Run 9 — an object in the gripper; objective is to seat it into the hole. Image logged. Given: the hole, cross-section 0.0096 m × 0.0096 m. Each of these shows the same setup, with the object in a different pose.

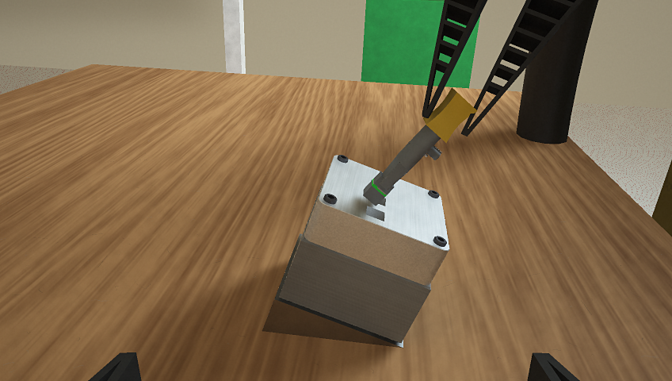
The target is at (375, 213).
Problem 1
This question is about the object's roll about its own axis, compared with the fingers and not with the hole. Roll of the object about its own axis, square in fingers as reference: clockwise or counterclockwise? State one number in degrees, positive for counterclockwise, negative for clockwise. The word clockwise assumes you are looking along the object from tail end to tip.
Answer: 15
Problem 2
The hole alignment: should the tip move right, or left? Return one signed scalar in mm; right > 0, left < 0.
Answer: 6.0
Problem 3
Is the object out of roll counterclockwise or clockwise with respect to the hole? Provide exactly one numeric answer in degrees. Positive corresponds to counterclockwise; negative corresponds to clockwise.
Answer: 0
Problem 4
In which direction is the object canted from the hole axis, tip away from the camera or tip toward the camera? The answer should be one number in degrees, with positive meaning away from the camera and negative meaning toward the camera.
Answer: -9
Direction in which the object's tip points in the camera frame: [-0.65, 0.70, 0.30]

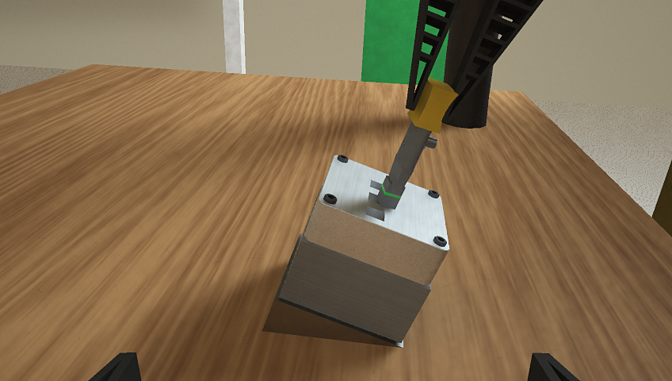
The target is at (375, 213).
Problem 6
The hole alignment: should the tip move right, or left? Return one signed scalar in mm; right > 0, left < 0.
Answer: -2.5
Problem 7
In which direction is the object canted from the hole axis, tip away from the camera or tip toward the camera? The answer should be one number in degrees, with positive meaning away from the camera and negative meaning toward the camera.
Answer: 0
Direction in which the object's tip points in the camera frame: [-0.34, 0.84, 0.43]
